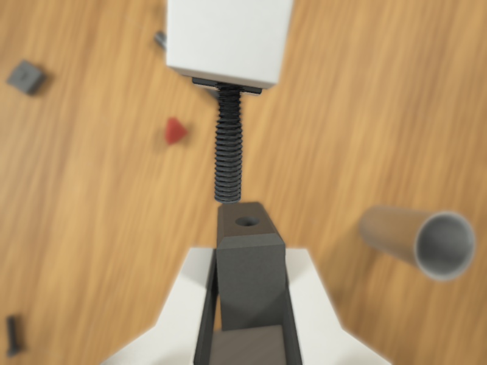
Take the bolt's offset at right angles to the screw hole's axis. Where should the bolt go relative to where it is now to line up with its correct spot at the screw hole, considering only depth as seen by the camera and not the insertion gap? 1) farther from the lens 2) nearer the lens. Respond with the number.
1
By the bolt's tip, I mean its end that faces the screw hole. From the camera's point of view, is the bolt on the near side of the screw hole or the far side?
The near side.
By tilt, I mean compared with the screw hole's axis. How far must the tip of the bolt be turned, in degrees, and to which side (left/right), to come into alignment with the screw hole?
4 degrees, right
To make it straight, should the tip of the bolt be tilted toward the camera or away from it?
The tip should be tilted 5° toward the camera.
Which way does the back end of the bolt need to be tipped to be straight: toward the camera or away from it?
The back end needs to be tipped away from the camera.
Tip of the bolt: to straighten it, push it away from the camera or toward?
Toward
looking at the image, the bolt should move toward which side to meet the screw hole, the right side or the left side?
the right side
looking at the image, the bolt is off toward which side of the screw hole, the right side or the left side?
the left side
